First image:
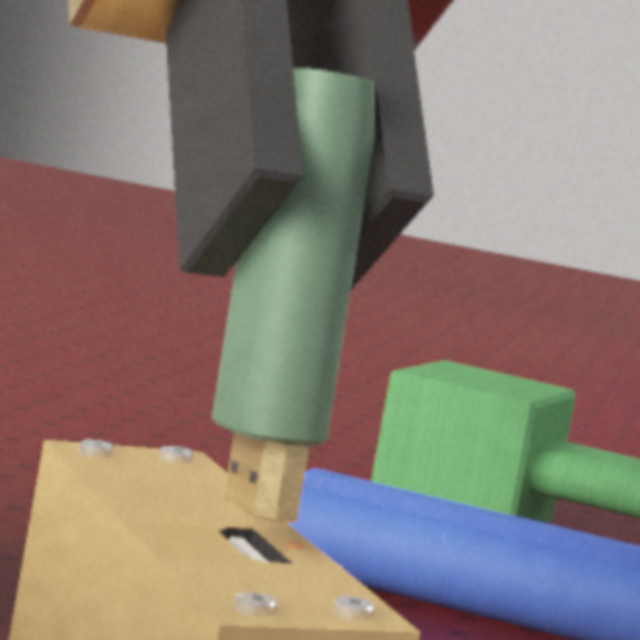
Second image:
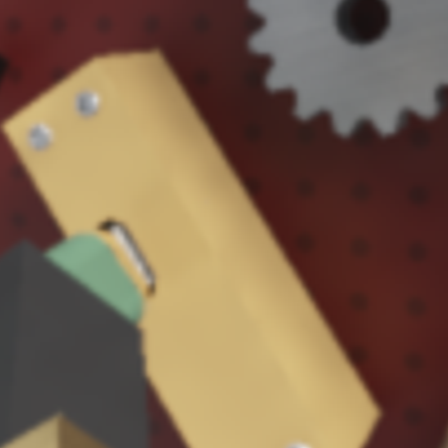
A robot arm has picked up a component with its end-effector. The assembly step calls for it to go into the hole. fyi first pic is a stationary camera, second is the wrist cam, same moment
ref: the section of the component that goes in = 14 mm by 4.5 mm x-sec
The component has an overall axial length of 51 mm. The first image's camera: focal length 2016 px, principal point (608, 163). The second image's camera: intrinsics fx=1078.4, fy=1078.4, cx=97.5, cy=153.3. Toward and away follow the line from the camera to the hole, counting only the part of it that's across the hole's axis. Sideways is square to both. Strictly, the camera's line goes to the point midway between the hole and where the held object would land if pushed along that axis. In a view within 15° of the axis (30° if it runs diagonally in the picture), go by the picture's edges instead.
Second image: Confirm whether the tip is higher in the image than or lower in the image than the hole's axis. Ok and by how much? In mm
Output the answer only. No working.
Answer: 0.7 mm lower
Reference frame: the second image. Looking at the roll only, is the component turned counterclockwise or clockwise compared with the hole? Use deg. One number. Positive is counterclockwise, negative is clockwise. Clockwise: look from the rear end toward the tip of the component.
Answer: 2
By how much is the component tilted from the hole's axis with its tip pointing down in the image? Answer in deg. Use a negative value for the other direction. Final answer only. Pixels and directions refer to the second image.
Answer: -5
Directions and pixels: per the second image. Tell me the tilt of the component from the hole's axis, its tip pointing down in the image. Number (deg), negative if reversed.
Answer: -5
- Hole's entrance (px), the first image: (252, 544)
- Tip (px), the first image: (256, 510)
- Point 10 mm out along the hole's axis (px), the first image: (267, 459)
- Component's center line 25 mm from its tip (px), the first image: (290, 295)
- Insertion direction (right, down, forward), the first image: [-0.18, 0.98, 0.03]
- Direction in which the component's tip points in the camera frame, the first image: [-0.15, 0.99, -0.04]
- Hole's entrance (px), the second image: (129, 257)
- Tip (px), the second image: (122, 266)
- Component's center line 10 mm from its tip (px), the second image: (98, 285)
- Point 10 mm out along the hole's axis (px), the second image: (104, 270)
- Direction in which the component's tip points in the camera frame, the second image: [0.38, -0.19, 0.90]
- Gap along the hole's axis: 3.8 mm
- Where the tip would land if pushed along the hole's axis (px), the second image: (131, 261)
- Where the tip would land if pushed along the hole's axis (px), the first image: (250, 542)
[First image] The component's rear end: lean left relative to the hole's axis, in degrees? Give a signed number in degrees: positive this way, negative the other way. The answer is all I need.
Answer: 1
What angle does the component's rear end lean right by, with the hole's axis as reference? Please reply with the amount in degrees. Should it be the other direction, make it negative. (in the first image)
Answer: -1
